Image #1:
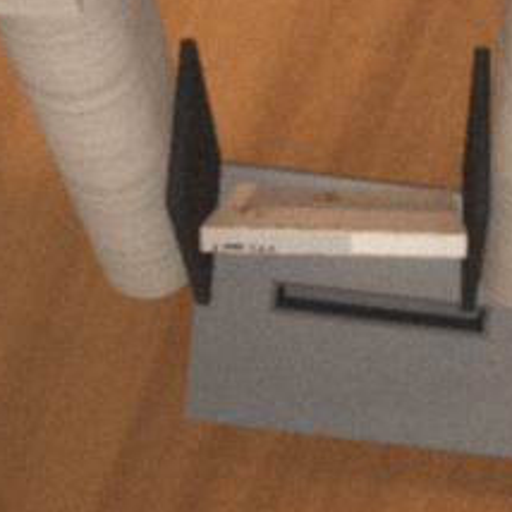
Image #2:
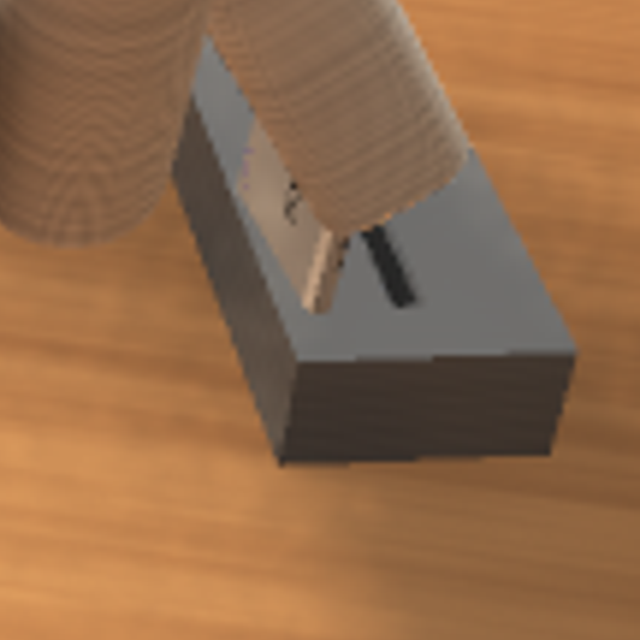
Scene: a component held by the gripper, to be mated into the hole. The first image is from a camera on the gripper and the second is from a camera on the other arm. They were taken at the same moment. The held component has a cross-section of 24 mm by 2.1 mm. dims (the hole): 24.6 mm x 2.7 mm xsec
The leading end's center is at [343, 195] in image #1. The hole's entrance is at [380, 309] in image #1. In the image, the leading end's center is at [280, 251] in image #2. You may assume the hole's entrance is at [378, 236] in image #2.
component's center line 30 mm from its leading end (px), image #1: [334, 239]
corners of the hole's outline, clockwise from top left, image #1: [277, 285], [485, 310], [482, 333], [274, 308]
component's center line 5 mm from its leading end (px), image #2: [291, 212]
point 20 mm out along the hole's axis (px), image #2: [410, 79]
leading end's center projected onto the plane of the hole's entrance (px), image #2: [277, 269]
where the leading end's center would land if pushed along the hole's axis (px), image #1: [344, 194]

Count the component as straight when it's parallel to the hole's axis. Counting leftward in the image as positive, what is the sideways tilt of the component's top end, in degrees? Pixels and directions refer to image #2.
-4°

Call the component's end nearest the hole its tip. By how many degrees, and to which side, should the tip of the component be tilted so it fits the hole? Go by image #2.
4° to the right

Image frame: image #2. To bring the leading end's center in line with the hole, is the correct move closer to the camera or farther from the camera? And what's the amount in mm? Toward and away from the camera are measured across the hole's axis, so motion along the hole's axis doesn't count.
farther, 9.7 mm

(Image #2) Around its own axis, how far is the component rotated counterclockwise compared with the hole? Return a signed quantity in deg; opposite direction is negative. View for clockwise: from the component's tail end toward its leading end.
5

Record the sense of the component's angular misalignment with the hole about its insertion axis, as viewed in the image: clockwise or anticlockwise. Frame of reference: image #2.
anticlockwise

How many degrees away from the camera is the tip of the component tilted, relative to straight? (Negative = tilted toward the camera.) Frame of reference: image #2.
-3°

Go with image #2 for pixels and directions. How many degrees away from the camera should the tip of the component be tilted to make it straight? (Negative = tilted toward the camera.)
3°
